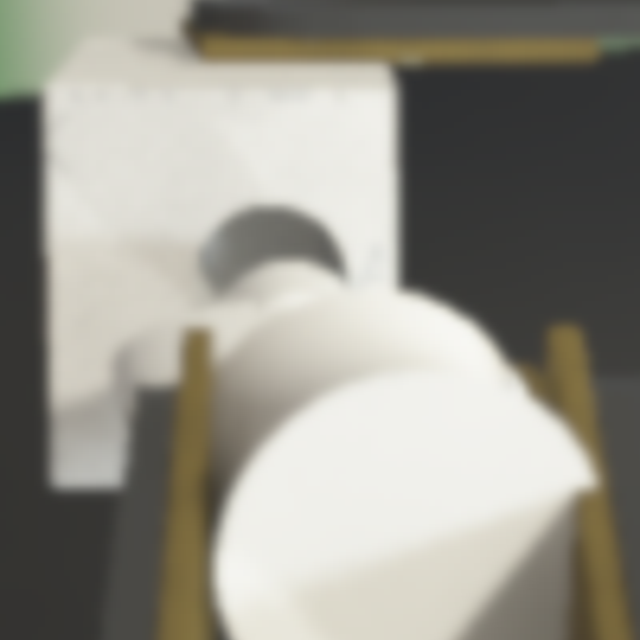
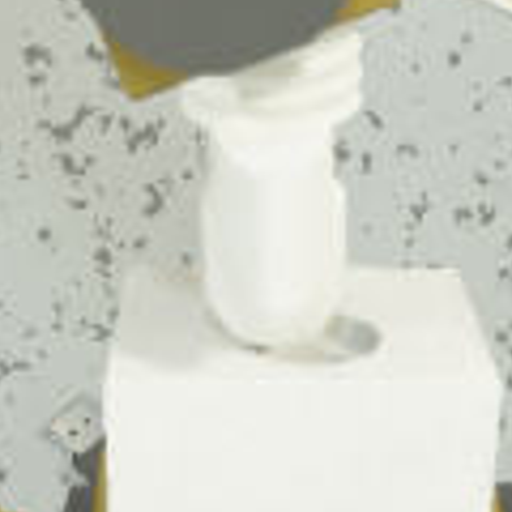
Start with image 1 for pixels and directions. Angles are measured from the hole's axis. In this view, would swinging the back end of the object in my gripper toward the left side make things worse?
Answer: No
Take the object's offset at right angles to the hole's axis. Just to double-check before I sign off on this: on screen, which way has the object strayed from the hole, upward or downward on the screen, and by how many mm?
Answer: Downward, 3.7 mm
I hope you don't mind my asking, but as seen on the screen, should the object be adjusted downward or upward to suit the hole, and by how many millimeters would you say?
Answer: Upward, 3.7 mm
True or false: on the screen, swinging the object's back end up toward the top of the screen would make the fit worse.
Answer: False
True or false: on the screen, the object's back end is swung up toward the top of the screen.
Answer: False
